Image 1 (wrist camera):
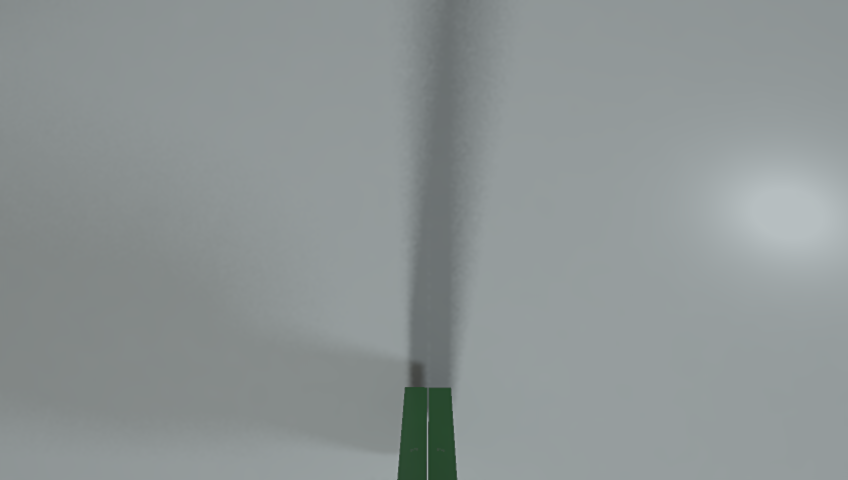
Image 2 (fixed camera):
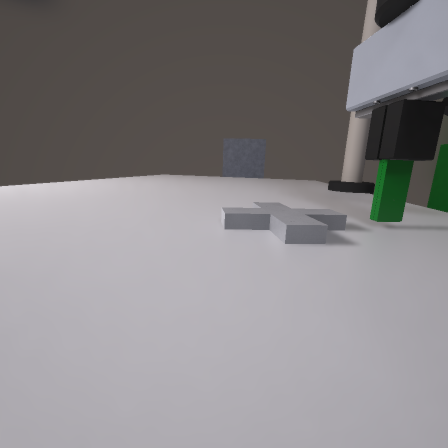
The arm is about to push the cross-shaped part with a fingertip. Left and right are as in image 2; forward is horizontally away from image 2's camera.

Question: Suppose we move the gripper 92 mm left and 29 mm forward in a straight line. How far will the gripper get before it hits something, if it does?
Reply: About 34 mm
